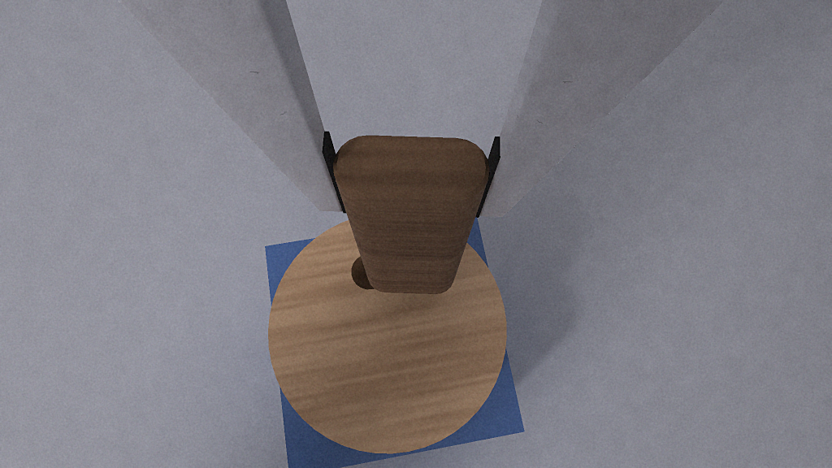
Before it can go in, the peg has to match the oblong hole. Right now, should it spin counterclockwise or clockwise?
counterclockwise

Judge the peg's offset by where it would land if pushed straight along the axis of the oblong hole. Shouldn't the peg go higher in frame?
Yes

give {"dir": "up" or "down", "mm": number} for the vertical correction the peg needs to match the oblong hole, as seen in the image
{"dir": "up", "mm": 4.8}

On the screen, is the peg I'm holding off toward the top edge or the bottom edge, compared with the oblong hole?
bottom

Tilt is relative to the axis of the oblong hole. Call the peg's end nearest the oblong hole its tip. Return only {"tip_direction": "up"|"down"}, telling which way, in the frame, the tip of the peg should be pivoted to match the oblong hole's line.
{"tip_direction": "up"}

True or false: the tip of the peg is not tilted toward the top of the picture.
True

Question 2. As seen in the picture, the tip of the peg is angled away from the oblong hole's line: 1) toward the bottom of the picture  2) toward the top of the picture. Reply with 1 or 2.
1

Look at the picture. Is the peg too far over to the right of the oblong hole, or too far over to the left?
right

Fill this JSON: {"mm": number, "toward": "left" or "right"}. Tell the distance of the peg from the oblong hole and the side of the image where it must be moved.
{"mm": 6.5, "toward": "left"}

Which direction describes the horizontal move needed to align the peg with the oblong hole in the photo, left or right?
Left
